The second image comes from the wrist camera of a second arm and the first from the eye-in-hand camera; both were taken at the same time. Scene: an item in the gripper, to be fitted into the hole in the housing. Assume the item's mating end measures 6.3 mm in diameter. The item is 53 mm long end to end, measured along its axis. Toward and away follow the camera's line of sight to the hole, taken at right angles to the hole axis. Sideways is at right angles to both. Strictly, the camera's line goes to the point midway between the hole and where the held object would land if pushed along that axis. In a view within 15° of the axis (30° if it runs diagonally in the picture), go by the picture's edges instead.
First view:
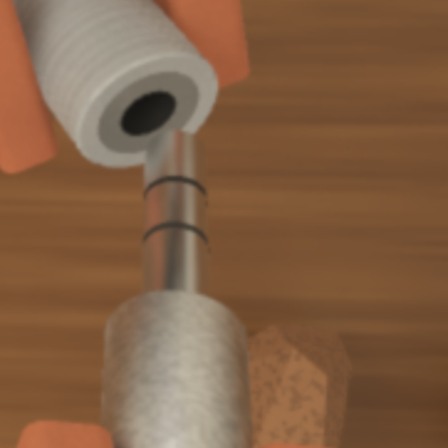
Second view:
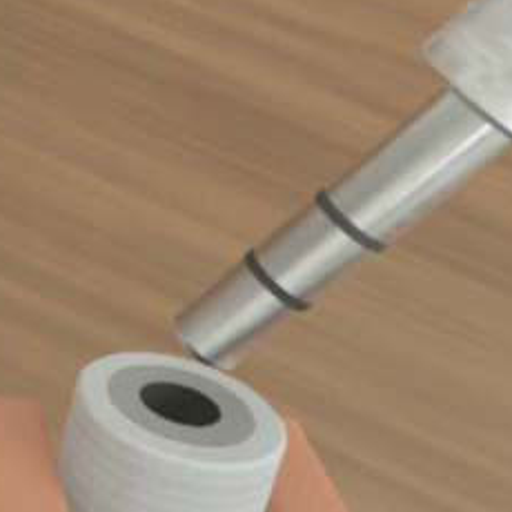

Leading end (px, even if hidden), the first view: x=175, y=146
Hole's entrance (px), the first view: x=148, y=113
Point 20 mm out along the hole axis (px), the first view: x=242, y=230
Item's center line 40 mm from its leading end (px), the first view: x=175, y=416
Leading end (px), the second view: x=196, y=346
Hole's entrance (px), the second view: x=179, y=404
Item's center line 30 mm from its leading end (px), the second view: x=493, y=103
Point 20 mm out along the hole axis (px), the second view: x=235, y=206
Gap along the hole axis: 6.2 mm
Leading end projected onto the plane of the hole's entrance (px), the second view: x=179, y=404
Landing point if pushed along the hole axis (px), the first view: x=148, y=112
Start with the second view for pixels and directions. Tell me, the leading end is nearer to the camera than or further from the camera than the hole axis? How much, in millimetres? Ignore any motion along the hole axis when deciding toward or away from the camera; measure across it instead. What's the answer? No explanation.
Nearer, 0.1 mm
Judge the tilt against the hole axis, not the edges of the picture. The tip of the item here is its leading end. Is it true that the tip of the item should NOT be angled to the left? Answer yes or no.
yes
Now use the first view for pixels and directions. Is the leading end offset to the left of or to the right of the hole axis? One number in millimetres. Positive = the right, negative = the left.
+0.1
